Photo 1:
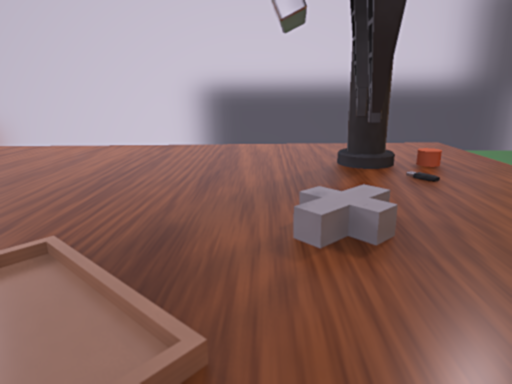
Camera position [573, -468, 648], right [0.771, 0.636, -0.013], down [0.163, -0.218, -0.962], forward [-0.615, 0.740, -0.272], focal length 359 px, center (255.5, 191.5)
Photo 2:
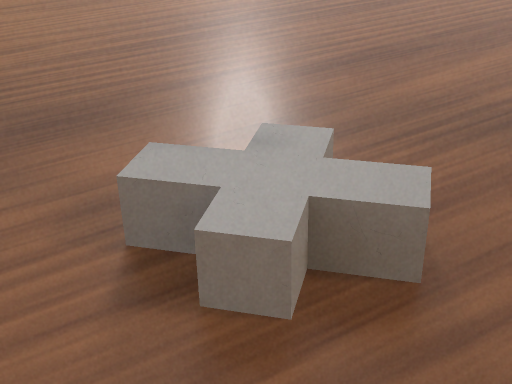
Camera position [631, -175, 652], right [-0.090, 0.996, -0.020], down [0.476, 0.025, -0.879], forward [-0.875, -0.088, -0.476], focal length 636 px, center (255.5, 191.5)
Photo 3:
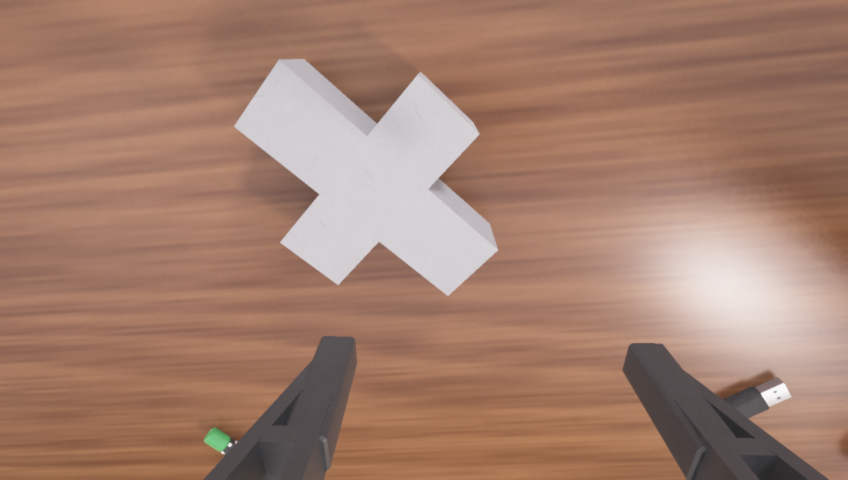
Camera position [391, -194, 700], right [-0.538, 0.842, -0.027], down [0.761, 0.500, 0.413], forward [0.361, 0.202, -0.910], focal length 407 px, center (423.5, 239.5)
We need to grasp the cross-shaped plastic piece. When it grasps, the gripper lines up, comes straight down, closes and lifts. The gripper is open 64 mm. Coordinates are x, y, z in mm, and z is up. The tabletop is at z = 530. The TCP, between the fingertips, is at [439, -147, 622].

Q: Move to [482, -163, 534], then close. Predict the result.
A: A finger catches its edge, and pushes it aside.

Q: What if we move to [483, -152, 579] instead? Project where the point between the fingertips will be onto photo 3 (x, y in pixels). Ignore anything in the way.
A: [394, 349]

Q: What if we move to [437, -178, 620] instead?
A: [380, 283]

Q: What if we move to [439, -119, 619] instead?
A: [574, 394]

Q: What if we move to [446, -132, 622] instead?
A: [520, 398]
